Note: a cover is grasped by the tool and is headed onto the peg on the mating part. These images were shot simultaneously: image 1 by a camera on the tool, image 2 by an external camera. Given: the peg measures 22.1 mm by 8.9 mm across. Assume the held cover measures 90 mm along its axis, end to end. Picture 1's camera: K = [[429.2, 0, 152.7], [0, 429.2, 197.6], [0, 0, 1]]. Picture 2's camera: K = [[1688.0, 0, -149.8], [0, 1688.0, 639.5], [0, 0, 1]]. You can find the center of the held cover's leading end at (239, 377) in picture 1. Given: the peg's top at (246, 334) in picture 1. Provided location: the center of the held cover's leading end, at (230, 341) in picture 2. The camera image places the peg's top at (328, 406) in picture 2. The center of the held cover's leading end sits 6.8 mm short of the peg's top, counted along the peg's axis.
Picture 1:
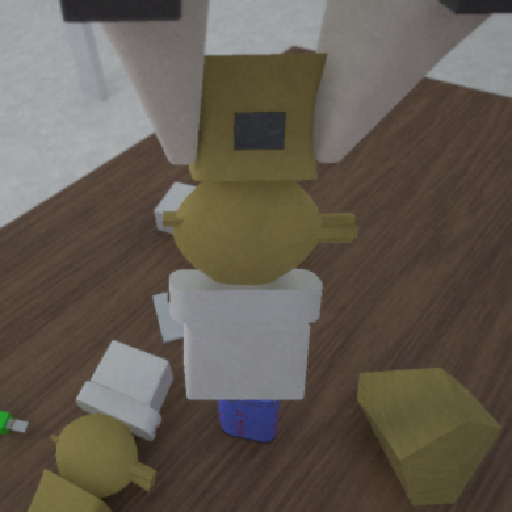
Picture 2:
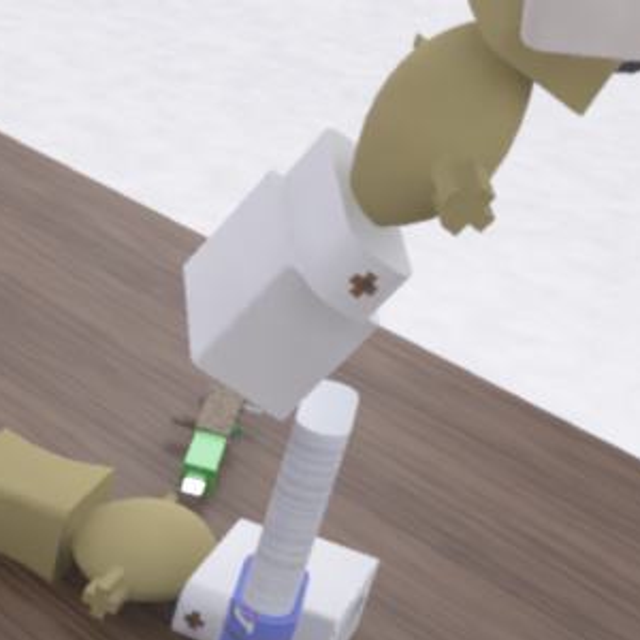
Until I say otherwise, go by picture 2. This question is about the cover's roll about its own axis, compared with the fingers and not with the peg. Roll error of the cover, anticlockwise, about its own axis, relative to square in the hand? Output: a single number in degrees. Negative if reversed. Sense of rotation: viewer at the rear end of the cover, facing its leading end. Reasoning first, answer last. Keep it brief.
Across its leading end, its midline runs from (186, 312) to (274, 370)
Square in the fingers, that would run from (186, 312) to (274, 370)
So it's rolled about 0°
Answer: 0
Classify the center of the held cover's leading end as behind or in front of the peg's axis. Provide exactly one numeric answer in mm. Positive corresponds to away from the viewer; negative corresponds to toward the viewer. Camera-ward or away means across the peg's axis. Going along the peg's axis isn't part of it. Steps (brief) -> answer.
Picture 2: leading end at (230, 341), peg at (328, 406)
Picture 1: leading end at (239, 377), peg at (246, 334)
Let g be the gap along the axis, d the offset away from picture 2's camera, and s the offset to the right in picture 2
s ≈ -18.2 mm
In picture 2 it looks 6.2 mm out along the axis: 0.92 g + 0.4 d + 0.01 s = 6.2
In picture 1 it looks -2.2 mm across the axis (right is positive): -1.0 d + 0.09 s = -2.2
Solving: g = 6.7 mm, d = 0.6 mm
Answer: 0.6
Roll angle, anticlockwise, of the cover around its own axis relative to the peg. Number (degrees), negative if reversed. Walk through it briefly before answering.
Across its leading end, its midline runs from (186, 312) to (274, 370)
Matched to the peg, that would run from (187, 305) to (274, 378)
So it's rolled about 16° anticlockwise
Answer: 16
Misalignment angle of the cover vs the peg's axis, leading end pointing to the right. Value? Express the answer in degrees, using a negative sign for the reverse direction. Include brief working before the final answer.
Leading end at (230, 341)
50 mm back along its center line: (455, 105)
If it were straight, that would be at (313, 35)
The difference has a component of 156.7 px to the right
At about 6.87 px/mm, that's 156.7 / 6.87 = 22.8 mm
Its rear end leans asin(22.8 / 50) = 27° that way, so its leading end points to the left
Answer: -27
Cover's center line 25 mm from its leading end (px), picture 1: (243, 301)
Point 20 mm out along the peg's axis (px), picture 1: (246, 299)
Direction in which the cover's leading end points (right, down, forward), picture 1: [0.02, 0.96, 0.27]
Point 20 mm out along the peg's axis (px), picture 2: (363, 294)
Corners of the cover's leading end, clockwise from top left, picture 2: (182, 264), (267, 321), (282, 424), (190, 364)
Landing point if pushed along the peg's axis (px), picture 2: (220, 378)
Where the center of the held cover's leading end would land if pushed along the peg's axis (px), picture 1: (240, 387)
